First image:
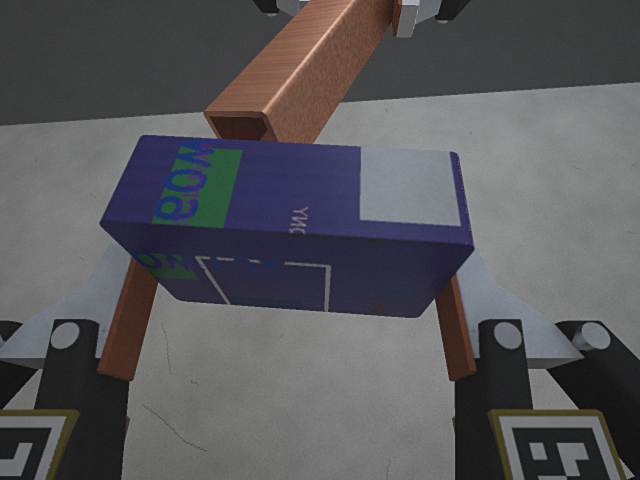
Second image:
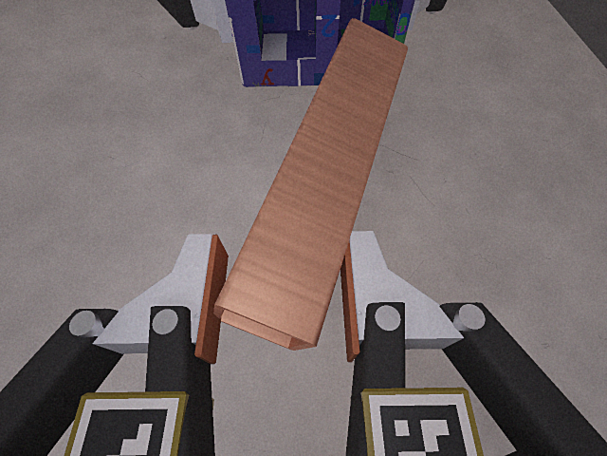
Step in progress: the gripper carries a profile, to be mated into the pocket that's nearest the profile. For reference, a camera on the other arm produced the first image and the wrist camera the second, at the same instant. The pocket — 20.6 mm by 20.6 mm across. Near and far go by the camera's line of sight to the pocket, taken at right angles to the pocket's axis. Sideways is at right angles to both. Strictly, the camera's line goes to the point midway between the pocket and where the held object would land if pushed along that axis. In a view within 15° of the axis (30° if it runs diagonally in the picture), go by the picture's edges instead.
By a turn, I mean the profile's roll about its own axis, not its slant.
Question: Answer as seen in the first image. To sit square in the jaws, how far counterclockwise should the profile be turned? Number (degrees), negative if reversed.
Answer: -17

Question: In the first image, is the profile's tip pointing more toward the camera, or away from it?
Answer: Toward

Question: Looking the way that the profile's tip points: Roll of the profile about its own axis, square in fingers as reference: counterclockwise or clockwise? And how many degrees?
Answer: 17° clockwise

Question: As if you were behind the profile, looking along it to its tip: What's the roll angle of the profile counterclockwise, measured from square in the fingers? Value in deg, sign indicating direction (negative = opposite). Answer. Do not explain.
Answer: -17
